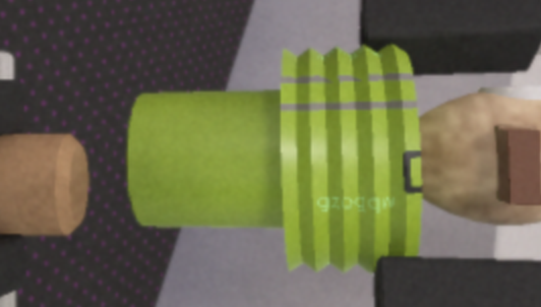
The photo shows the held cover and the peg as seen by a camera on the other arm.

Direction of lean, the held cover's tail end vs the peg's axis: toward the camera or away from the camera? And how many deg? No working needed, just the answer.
5° toward

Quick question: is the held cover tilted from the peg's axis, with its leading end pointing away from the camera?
yes

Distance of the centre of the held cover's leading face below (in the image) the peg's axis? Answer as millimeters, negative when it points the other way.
-3.9

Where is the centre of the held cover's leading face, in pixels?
(143, 159)

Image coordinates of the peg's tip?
(79, 184)

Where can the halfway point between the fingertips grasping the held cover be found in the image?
(368, 156)

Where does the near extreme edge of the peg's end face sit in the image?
(69, 184)

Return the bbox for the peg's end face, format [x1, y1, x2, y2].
[69, 144, 88, 224]

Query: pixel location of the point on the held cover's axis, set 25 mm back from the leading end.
(307, 158)

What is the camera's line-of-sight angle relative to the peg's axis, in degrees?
76

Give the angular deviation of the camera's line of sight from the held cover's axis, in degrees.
76

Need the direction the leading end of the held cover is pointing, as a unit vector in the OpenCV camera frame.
[-0.97, 0.03, 0.25]

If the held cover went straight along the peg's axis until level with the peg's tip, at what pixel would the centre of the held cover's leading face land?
(85, 158)
